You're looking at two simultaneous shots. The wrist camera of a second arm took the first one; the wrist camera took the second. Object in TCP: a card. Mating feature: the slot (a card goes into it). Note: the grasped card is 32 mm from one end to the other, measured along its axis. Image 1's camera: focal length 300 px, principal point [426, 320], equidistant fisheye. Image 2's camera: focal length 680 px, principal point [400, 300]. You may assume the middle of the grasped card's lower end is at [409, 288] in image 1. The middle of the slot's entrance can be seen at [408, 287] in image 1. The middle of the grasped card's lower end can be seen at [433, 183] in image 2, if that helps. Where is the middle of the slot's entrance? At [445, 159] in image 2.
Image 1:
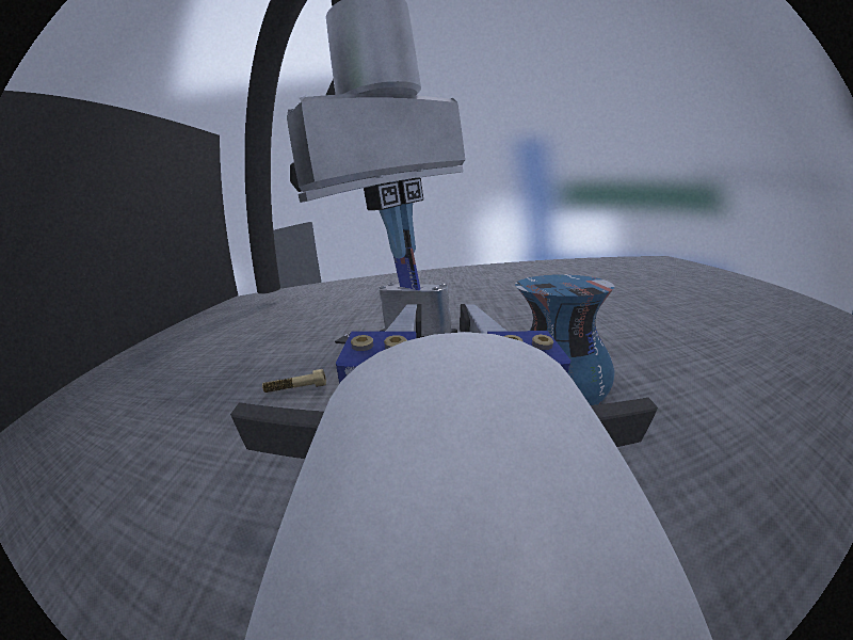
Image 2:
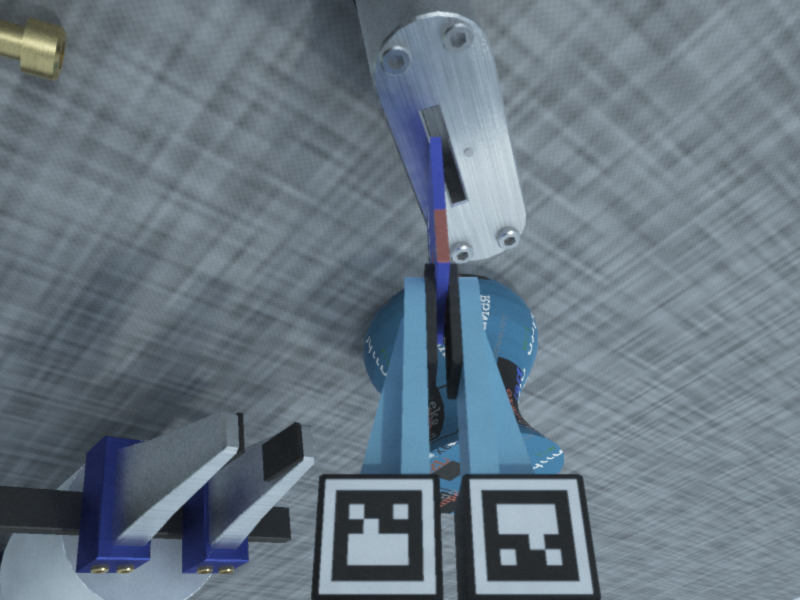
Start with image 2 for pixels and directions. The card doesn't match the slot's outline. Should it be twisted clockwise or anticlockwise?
anticlockwise

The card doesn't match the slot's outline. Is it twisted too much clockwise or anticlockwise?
clockwise

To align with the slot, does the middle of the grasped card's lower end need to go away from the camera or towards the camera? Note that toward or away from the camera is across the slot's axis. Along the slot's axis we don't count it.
towards

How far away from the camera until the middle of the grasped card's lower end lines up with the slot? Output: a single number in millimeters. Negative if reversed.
-4

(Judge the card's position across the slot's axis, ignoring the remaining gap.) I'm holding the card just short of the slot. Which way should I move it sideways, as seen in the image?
Right.

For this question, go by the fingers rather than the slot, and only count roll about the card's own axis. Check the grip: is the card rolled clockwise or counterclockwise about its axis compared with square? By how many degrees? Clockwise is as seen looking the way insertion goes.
0°

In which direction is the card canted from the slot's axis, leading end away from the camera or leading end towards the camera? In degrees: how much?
towards, 1°

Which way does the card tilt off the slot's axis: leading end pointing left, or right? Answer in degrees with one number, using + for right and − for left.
8

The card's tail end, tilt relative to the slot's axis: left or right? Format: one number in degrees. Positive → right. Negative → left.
-8
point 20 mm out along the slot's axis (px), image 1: [405, 263]
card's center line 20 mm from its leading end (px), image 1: [404, 263]
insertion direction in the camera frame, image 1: [0.11, 0.95, 0.30]
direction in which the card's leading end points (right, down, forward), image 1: [0.18, 0.90, 0.41]
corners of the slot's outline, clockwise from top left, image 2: [421, 112], [437, 106], [466, 201], [452, 205]
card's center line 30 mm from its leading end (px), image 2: [440, 297]
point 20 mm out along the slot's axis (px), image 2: [465, 227]
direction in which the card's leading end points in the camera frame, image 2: [-0.01, -0.79, 0.62]
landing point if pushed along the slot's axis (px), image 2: [432, 181]
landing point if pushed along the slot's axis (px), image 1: [410, 289]

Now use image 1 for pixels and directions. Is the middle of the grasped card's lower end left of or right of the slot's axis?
right

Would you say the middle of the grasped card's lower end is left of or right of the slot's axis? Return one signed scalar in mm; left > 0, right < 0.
-1

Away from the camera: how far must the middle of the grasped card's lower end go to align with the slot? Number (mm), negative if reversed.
6

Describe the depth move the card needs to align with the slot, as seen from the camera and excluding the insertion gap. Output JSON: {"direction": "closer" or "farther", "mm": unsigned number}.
{"direction": "farther", "mm": 6}

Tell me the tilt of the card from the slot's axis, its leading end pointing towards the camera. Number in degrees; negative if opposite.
-6
